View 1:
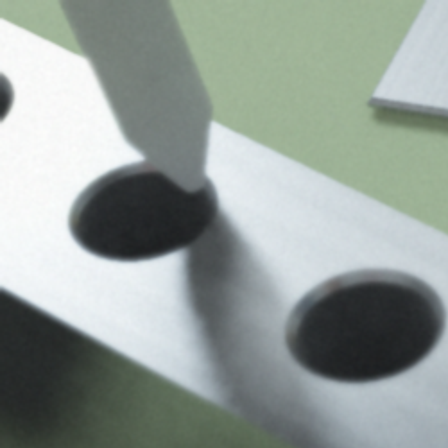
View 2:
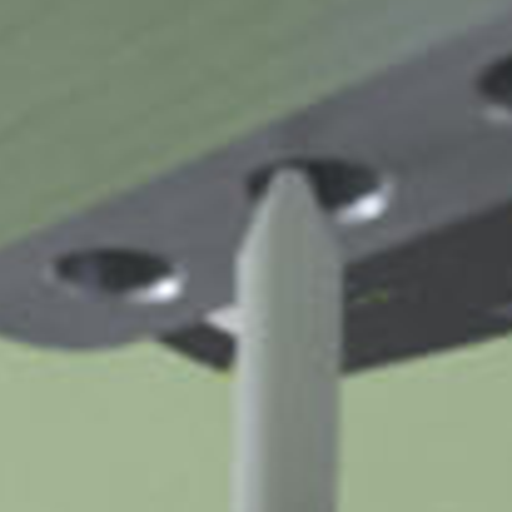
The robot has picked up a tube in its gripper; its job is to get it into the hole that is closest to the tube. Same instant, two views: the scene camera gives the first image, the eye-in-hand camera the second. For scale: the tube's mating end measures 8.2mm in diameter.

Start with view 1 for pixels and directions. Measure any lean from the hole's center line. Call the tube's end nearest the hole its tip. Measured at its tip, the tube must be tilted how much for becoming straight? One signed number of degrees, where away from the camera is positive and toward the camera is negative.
+2°

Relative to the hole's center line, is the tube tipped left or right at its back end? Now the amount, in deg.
Left, 7°

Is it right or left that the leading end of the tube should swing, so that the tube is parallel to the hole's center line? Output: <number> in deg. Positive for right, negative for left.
-7

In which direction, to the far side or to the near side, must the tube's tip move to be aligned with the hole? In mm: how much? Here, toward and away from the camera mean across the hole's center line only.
Near side, 1.3 mm

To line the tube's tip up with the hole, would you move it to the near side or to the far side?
Near side
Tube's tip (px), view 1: [194, 183]
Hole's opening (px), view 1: [142, 209]
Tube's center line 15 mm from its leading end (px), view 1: [135, 49]
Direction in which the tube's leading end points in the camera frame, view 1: [0.20, 0.66, 0.73]
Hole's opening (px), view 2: [314, 193]
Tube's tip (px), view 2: [290, 172]
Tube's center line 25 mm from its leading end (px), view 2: [286, 473]
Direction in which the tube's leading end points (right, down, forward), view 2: [0.04, -0.89, 0.45]
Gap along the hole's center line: 0.3 mm
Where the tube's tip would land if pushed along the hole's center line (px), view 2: [290, 169]
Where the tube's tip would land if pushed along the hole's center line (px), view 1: [195, 185]
